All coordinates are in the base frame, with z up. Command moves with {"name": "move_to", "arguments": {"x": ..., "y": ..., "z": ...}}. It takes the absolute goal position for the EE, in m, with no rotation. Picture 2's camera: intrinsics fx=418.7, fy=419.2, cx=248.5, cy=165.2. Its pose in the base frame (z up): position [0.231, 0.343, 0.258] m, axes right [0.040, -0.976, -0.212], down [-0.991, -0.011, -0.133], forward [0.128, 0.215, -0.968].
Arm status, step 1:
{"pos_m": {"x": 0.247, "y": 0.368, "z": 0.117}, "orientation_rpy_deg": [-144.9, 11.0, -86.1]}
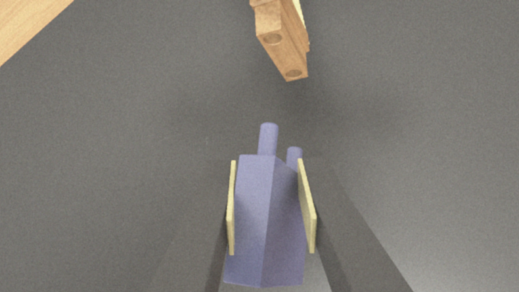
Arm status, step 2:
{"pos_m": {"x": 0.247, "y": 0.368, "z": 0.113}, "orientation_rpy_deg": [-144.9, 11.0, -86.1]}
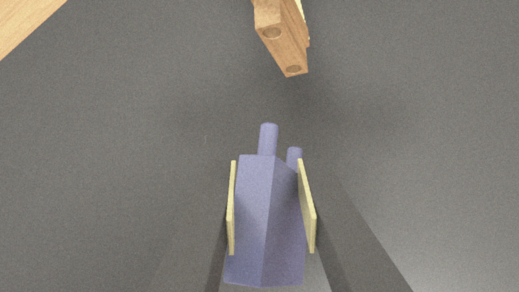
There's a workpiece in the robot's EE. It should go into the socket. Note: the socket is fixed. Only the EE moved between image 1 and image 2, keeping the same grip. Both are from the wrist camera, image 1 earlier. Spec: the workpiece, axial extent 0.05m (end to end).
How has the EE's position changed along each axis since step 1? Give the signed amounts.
{"x": 0.000, "y": 0.000, "z": -0.004}
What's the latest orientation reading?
[-144.9, 11.0, -86.1]
